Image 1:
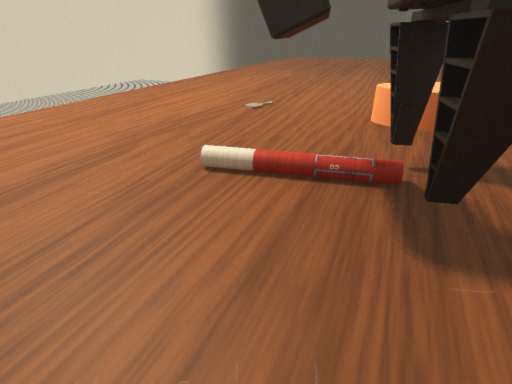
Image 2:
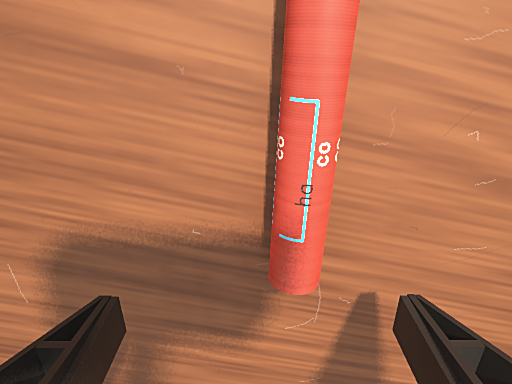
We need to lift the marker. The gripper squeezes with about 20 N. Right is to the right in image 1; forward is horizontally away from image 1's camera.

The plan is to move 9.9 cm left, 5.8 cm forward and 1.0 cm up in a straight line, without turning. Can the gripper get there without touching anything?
Yes
